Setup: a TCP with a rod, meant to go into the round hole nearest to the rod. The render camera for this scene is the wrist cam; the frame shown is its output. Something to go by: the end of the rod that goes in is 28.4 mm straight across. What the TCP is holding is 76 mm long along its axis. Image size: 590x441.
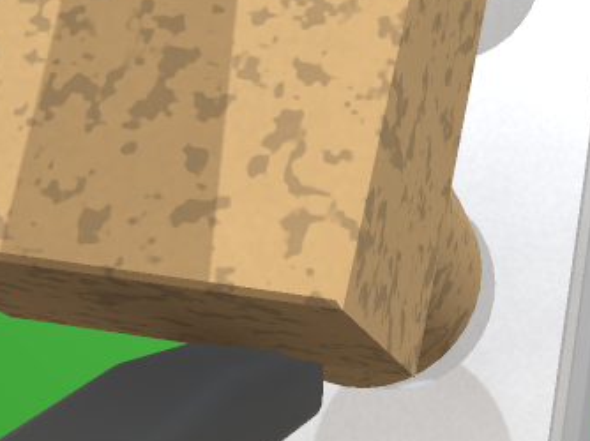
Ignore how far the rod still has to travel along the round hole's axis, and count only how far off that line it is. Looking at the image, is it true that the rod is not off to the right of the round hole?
No
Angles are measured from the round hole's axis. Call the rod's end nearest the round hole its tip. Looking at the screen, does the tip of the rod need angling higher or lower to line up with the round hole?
Higher
